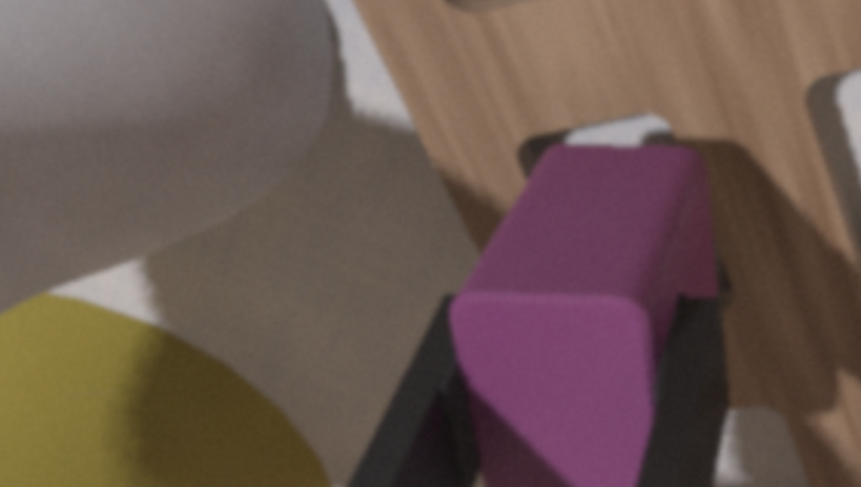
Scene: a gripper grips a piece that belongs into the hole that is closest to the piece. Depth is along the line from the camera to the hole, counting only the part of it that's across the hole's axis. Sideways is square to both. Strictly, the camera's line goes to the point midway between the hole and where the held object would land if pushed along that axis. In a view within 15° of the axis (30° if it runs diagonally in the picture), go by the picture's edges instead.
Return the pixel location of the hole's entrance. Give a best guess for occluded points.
(629, 228)

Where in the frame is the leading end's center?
(636, 254)

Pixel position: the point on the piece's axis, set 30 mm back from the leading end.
(577, 390)

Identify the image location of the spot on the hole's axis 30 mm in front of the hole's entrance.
(584, 361)

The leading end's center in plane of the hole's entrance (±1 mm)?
No

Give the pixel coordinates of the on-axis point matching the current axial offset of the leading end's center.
(613, 275)

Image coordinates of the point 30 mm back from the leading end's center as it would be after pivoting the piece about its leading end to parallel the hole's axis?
(588, 401)

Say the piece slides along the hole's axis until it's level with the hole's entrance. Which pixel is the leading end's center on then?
(651, 207)

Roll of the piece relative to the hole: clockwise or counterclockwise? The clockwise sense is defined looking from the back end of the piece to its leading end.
Clockwise

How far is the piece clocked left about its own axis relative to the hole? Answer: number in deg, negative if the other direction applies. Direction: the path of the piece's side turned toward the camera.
-13.7

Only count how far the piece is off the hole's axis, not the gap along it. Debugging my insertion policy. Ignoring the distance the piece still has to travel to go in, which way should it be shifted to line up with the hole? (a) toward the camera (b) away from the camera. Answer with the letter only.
b

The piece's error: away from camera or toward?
Toward the camera.

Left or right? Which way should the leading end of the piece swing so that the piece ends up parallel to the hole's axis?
Left

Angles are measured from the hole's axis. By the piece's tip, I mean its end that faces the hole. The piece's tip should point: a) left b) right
a

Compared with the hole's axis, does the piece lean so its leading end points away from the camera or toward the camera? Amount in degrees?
Away, 2.2°

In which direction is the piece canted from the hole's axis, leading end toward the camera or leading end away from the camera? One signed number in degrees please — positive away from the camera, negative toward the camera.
2.2
